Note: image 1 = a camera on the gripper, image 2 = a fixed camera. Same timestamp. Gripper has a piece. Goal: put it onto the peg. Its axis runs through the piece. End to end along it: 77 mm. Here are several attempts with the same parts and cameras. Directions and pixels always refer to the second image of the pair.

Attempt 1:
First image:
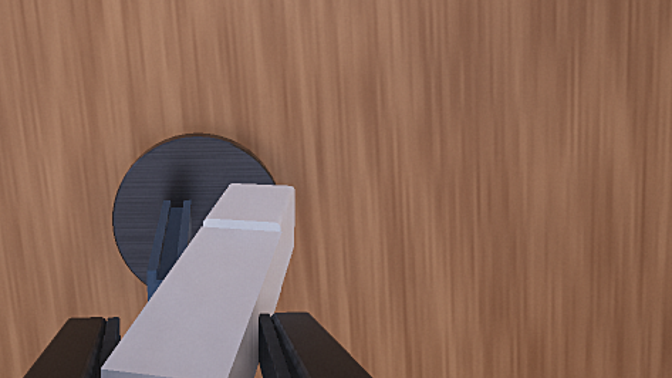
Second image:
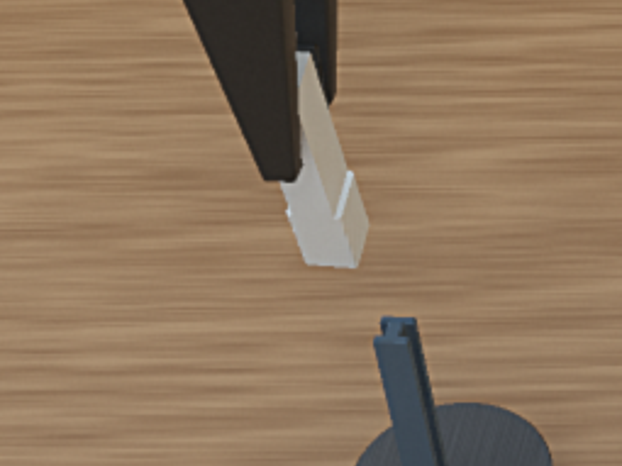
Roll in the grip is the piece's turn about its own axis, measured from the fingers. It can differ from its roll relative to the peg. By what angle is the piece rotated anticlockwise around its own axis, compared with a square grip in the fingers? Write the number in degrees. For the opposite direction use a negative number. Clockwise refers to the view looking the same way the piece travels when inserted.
0

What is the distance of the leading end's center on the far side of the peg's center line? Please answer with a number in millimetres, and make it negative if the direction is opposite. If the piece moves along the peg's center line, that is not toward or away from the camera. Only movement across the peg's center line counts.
28

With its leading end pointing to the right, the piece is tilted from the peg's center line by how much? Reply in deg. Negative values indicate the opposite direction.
3

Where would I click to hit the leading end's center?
(337, 243)

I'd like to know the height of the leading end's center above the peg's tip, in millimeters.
8 mm

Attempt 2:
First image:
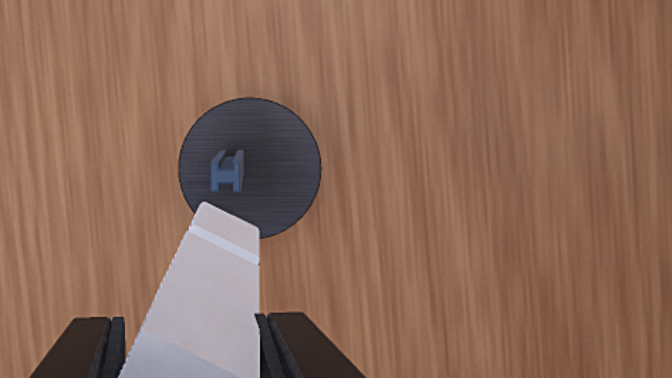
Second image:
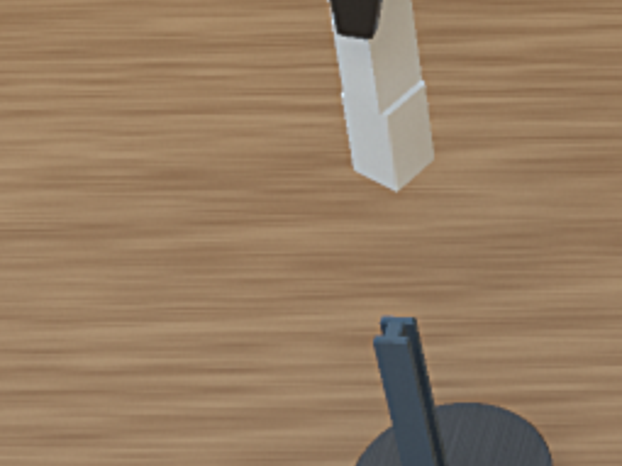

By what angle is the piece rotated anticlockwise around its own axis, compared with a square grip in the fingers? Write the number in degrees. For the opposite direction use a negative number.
-27

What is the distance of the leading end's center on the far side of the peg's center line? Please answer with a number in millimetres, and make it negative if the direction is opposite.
-3

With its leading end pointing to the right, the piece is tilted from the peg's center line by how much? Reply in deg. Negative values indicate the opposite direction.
-3

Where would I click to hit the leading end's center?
(394, 164)

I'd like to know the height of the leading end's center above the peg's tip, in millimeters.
59 mm

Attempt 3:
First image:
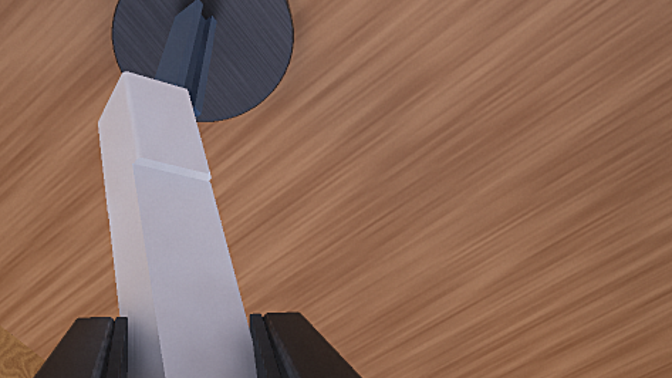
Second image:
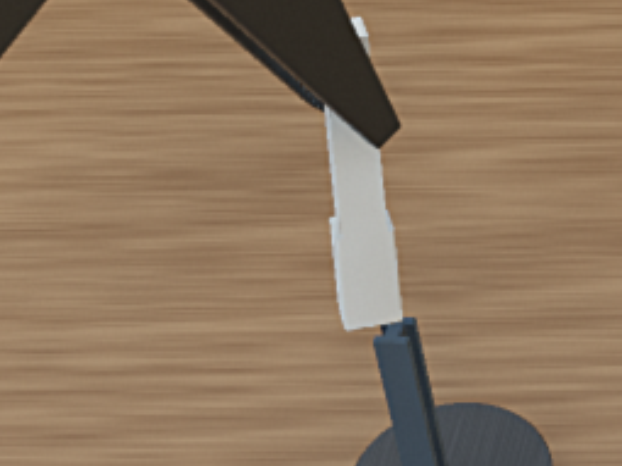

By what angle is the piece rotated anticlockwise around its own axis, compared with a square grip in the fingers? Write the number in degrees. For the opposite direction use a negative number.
-26

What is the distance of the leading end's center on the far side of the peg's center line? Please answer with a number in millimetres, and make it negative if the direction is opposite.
-7

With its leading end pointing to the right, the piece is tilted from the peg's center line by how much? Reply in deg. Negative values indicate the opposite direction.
-6

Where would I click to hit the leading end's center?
(370, 314)

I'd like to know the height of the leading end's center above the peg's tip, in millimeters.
15 mm

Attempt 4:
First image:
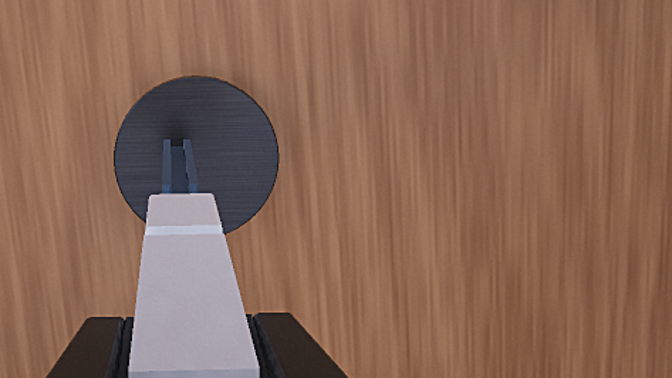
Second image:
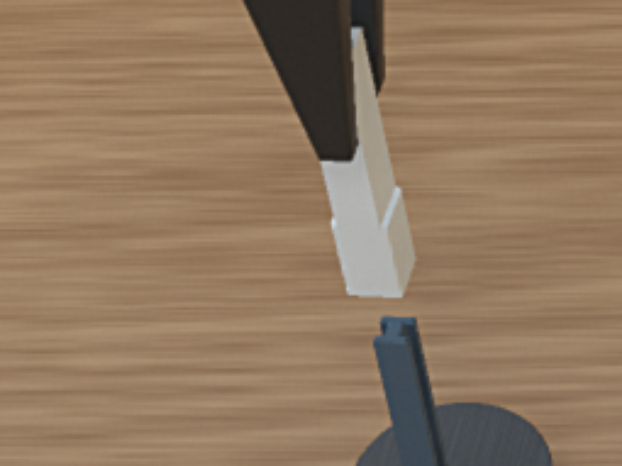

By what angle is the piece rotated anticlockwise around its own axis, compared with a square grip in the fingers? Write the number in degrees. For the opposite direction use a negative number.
0

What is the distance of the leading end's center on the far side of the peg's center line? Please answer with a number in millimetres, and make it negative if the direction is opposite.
0

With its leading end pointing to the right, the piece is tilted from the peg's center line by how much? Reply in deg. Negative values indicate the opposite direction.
0

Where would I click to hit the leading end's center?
(382, 276)

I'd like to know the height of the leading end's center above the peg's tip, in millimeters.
19 mm

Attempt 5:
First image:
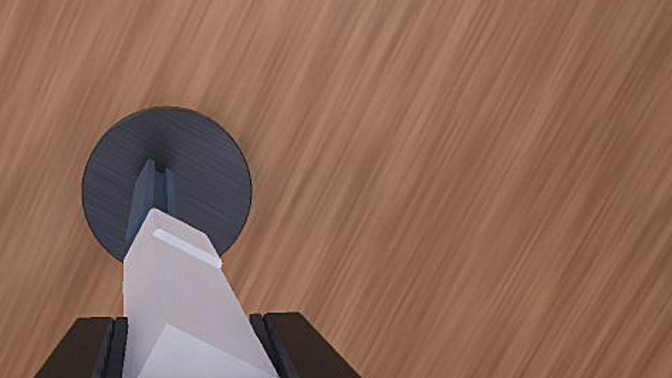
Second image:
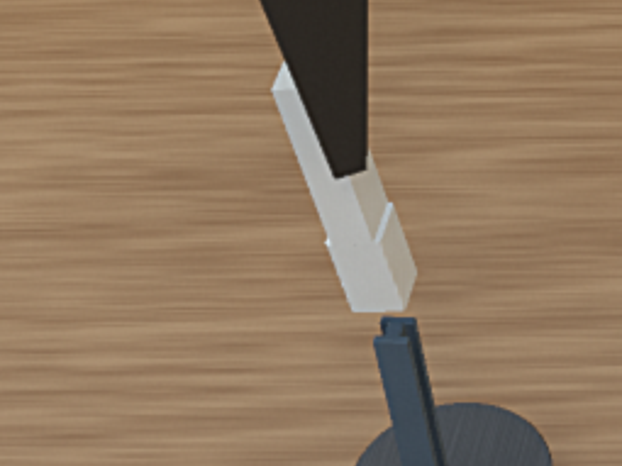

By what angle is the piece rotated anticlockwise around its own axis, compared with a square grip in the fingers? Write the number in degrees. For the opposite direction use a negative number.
-29

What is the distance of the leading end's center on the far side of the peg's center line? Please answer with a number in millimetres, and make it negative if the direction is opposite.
3

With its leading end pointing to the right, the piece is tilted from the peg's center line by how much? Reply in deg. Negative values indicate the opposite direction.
5

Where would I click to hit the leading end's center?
(385, 292)

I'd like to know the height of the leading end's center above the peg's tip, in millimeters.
10 mm

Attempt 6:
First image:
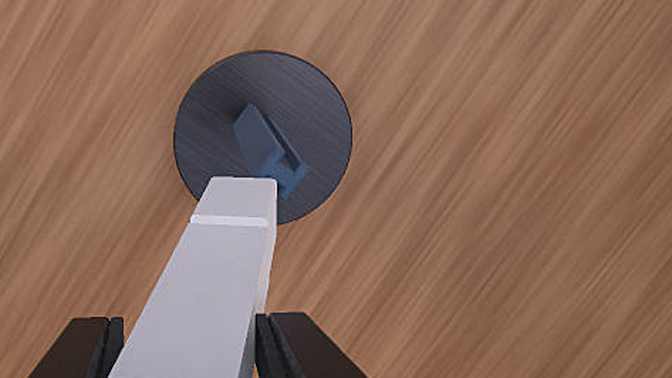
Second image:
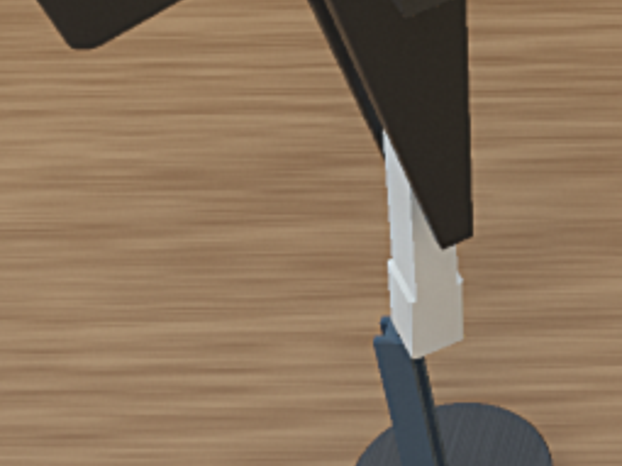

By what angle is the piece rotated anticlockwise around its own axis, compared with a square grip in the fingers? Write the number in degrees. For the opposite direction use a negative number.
0

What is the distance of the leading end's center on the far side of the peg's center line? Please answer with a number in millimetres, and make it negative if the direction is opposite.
-7

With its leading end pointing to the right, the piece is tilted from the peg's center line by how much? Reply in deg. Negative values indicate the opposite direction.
-5

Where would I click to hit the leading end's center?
(427, 328)

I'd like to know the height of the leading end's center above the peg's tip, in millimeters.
4 mm
